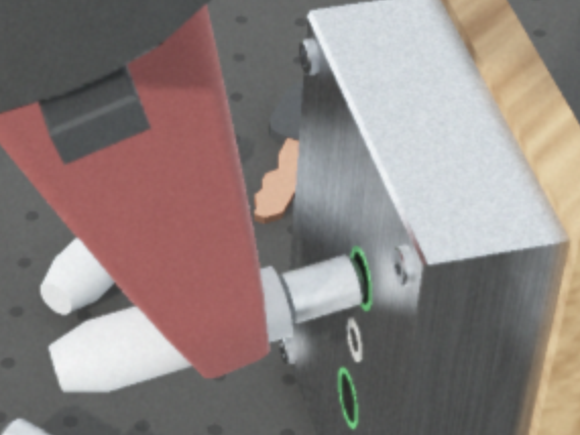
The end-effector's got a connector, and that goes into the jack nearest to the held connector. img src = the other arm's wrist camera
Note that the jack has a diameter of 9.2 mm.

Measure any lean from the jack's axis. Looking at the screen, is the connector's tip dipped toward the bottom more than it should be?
No
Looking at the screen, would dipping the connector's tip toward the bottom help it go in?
Yes
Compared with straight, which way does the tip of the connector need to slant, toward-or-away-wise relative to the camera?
Away from the camera
